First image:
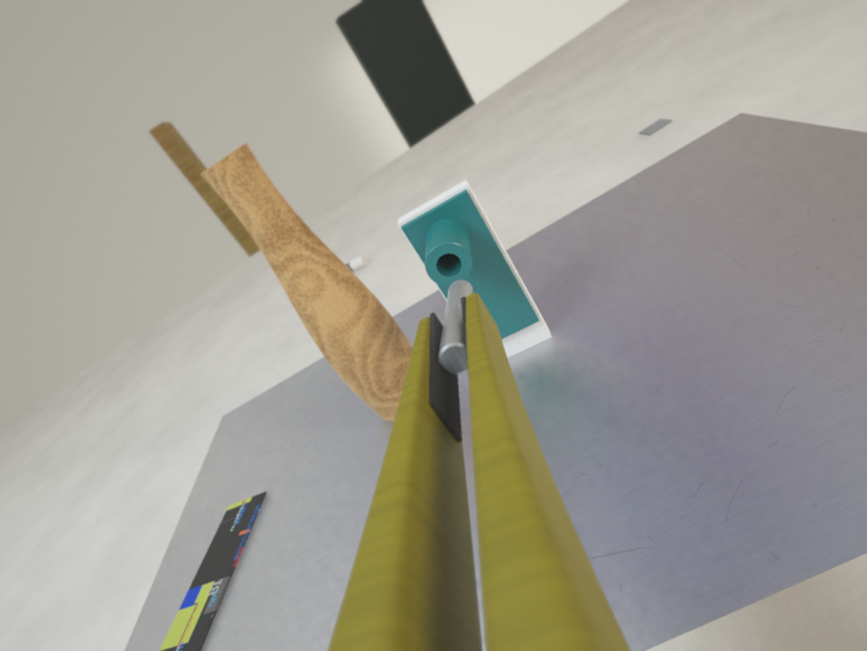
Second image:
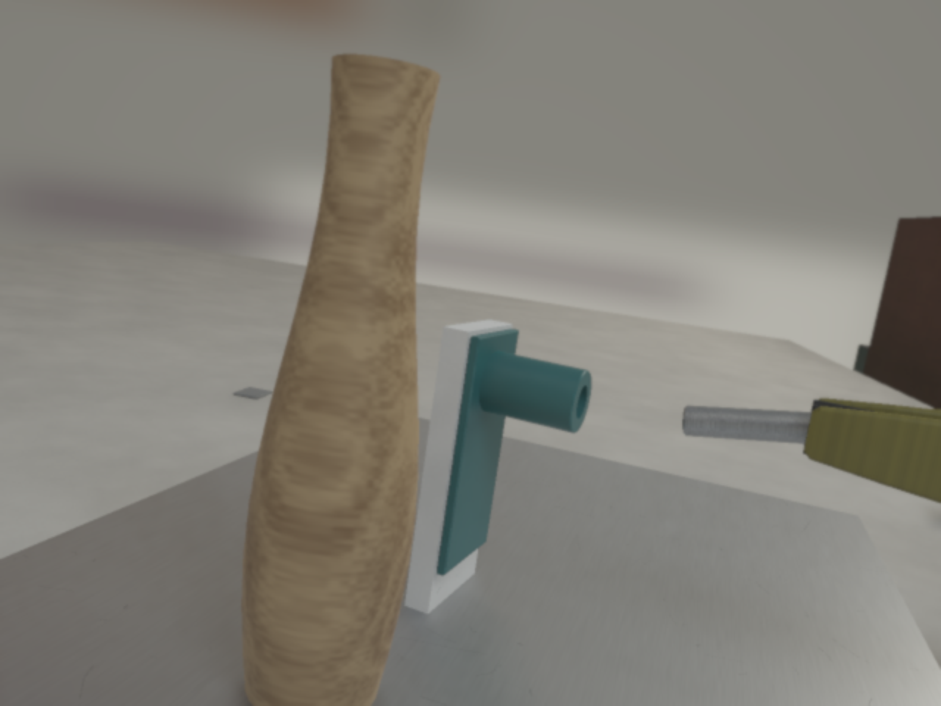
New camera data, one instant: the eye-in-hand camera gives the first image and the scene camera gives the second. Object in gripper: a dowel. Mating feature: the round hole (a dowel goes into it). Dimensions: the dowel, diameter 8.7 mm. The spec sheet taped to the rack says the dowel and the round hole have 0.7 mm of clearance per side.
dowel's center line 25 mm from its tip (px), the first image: [459, 315]
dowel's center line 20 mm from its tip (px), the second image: [759, 425]
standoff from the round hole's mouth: 29 mm
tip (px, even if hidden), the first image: [460, 291]
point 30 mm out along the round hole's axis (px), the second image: [685, 425]
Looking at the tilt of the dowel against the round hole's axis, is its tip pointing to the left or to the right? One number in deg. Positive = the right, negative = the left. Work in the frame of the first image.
3
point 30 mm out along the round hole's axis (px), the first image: [451, 299]
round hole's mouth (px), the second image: [582, 402]
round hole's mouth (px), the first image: [449, 265]
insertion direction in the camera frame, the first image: [0.00, -0.49, 0.87]
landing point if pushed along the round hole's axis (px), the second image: [586, 398]
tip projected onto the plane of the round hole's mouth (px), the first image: [457, 259]
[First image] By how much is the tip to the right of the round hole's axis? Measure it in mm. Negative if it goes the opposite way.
4
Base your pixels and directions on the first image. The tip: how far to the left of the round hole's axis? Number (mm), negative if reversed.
-4
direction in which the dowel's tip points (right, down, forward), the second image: [-0.92, -0.03, 0.39]
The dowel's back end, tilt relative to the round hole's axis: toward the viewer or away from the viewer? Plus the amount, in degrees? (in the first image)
9° toward
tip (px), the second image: [684, 420]
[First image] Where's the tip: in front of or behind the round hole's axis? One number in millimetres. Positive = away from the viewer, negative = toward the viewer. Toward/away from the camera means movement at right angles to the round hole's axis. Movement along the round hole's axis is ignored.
-2
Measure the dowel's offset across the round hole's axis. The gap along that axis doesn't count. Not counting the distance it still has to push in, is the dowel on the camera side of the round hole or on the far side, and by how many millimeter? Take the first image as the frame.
On the camera side, 2 mm.
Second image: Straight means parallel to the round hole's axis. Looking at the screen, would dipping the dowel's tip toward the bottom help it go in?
No
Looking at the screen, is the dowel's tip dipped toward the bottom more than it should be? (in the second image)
Yes
